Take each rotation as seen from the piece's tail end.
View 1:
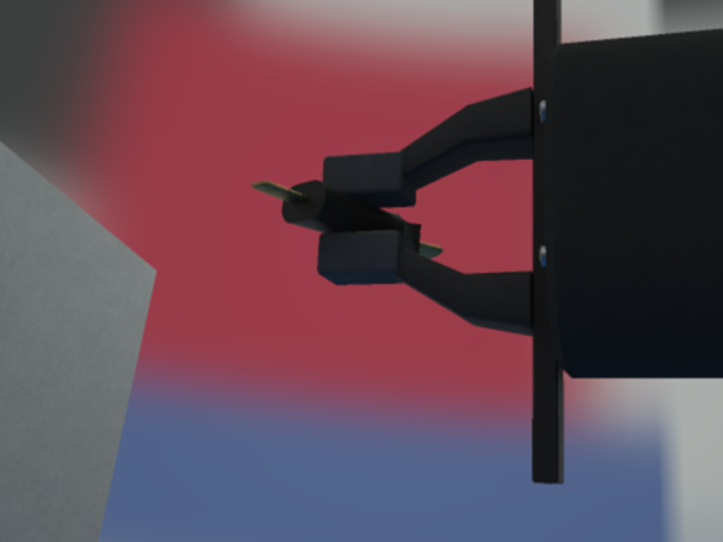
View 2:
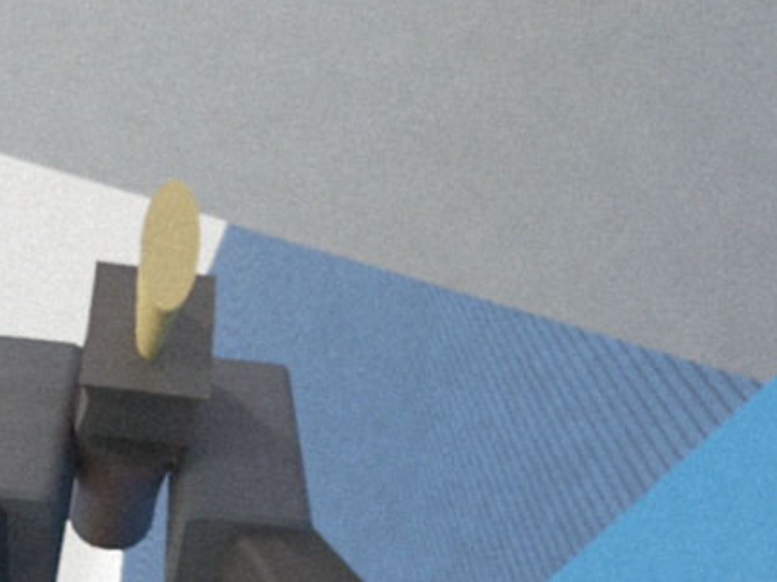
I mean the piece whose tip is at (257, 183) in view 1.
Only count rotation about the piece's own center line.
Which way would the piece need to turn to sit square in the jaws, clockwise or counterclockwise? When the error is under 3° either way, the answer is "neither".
neither
